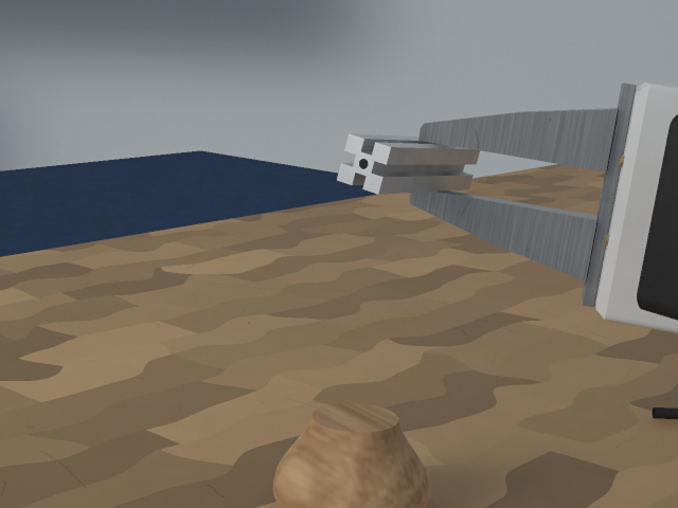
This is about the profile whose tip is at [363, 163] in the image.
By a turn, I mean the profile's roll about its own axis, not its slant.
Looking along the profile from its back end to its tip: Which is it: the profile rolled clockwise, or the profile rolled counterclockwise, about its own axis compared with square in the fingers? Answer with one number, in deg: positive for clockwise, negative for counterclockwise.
-6
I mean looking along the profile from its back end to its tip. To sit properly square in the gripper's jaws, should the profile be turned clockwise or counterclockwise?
clockwise
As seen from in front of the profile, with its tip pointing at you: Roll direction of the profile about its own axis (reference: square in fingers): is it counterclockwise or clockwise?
clockwise
